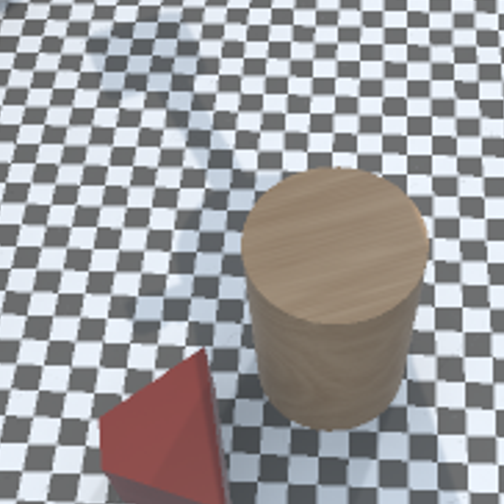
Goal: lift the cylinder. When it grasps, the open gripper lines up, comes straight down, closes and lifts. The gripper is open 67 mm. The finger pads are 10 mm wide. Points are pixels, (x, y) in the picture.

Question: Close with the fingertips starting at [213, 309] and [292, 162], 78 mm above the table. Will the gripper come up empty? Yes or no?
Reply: Yes
